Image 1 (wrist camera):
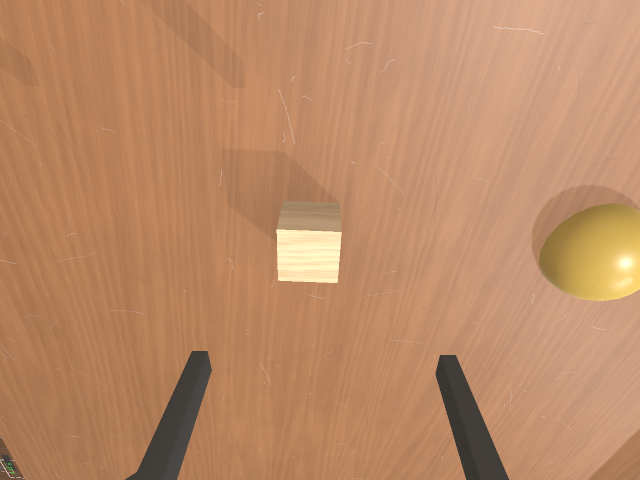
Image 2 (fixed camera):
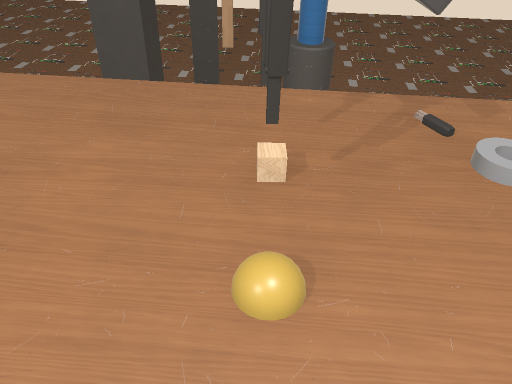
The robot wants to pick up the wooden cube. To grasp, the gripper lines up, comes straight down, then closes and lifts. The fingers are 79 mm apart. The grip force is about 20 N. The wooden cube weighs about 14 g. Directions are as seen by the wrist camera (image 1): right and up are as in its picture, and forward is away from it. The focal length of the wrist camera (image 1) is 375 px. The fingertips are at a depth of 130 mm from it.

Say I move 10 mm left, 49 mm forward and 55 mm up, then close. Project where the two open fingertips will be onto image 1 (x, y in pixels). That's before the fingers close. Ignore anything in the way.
(218, 212) and (384, 214)

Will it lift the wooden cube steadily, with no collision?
Yes.

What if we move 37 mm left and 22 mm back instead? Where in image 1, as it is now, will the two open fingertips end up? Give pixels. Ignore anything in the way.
(59, 386) and (332, 390)

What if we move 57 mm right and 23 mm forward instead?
(365, 343) and (560, 346)

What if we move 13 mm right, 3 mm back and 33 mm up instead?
(246, 266) and (479, 269)

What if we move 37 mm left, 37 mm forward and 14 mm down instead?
(151, 365) and (327, 368)

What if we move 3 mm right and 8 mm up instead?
(217, 338) and (445, 342)

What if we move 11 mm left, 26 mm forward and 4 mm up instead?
(202, 332) and (391, 335)

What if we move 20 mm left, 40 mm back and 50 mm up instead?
(80, 209) and (408, 212)
